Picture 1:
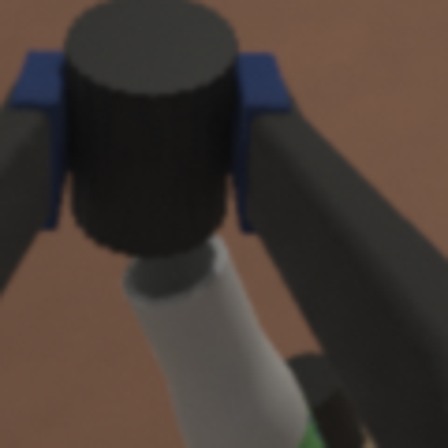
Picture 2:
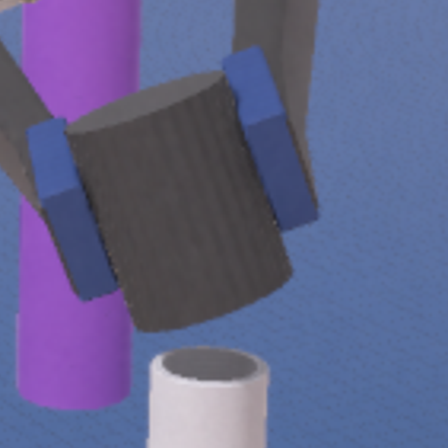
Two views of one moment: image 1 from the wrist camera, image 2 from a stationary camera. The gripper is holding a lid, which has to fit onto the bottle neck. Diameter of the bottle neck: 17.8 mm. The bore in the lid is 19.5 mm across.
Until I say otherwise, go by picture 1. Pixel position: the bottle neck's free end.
(172, 265)

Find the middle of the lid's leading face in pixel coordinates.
(148, 201)

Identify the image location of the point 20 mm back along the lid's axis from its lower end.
(150, 102)

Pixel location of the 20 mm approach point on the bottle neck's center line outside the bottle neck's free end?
(128, 169)

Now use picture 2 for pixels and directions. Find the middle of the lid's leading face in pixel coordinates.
(214, 299)

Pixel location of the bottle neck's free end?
(209, 364)

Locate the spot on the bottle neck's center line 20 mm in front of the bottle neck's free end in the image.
(215, 237)

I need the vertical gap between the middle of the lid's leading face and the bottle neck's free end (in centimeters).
1.12

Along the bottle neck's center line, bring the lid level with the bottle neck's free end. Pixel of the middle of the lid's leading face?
(211, 370)

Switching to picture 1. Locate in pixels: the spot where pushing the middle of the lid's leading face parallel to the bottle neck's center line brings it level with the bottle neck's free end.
(172, 254)

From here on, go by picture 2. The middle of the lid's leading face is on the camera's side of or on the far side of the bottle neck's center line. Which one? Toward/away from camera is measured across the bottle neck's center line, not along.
Camera's side

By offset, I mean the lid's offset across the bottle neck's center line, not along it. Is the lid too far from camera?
No

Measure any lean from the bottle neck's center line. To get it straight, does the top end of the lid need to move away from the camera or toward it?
Toward
